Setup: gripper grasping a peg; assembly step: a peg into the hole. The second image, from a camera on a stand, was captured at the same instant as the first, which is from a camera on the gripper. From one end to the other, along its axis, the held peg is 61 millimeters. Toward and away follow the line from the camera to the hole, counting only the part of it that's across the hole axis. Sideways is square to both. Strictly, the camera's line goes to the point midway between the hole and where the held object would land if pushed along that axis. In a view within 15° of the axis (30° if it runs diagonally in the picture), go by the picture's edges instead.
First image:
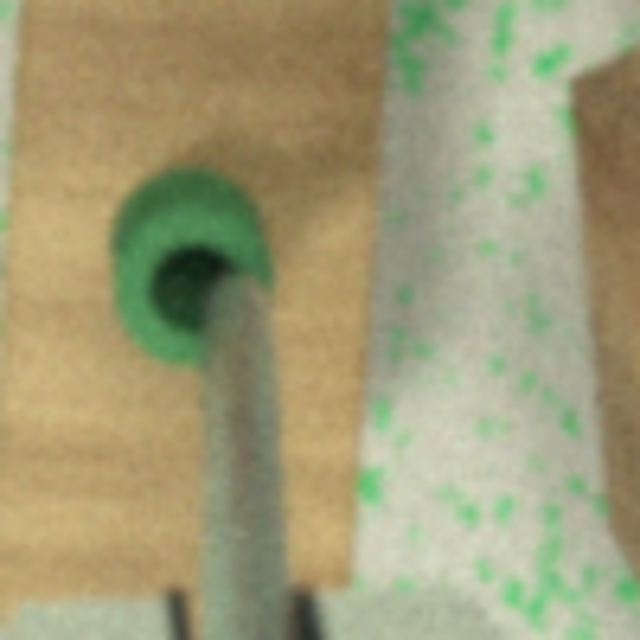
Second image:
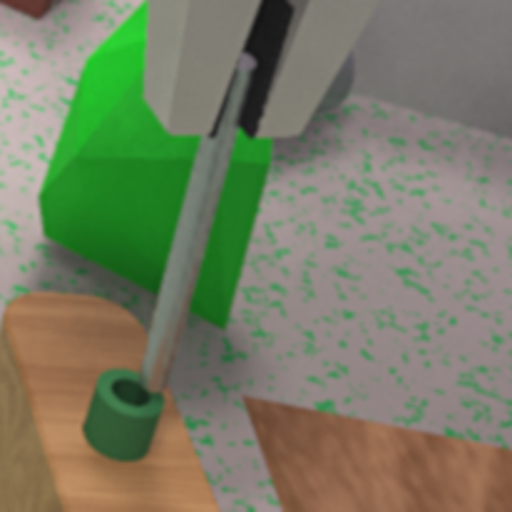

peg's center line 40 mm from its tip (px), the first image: (245, 588)
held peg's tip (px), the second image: (152, 381)
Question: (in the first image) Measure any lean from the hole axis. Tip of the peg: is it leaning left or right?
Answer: Right.
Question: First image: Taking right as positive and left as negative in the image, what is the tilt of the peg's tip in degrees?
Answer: 4°
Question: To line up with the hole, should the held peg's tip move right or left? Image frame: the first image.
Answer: left
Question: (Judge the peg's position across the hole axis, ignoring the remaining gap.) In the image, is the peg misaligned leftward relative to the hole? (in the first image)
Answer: No
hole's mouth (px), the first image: (195, 288)
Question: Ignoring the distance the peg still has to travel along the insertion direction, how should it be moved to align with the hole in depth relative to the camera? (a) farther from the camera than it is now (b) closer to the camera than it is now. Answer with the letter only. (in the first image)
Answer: b
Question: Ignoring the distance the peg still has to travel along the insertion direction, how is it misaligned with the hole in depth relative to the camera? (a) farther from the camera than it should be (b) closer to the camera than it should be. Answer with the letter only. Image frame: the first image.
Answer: a
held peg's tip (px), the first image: (238, 309)
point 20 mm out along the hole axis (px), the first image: (213, 401)
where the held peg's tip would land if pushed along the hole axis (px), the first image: (235, 295)
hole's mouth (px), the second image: (130, 392)
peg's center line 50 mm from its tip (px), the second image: (222, 121)
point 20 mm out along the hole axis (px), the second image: (163, 292)
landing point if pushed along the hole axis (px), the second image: (147, 394)
